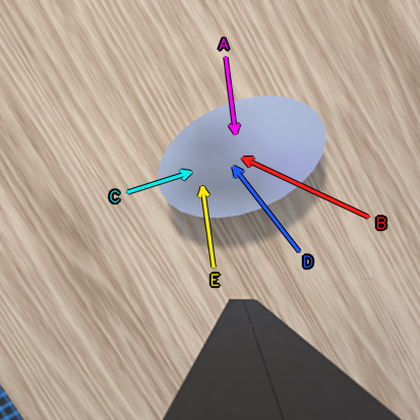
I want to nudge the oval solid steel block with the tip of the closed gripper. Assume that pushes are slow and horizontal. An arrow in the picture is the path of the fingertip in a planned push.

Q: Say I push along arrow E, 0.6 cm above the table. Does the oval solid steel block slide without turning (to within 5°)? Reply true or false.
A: false
